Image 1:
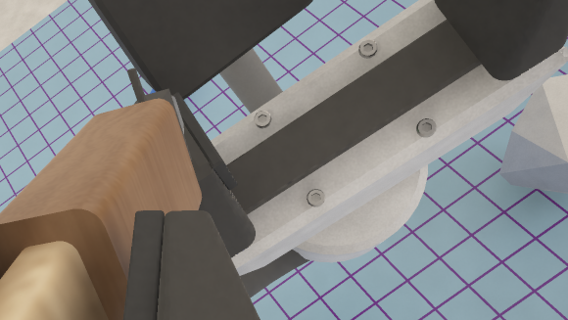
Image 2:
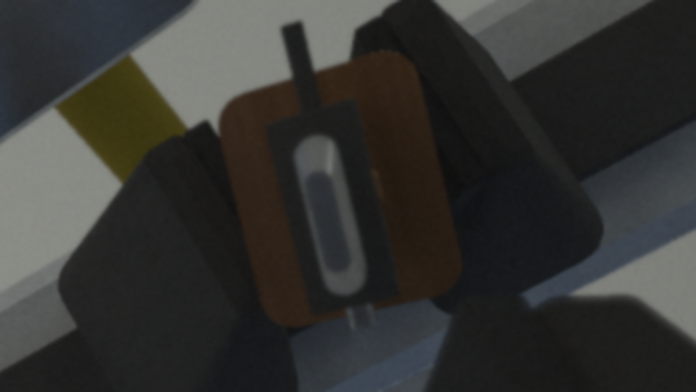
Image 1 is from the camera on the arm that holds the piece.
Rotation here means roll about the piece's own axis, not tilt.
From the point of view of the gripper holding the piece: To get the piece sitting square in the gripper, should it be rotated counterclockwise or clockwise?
clockwise
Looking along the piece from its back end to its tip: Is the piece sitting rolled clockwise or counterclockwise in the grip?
counterclockwise
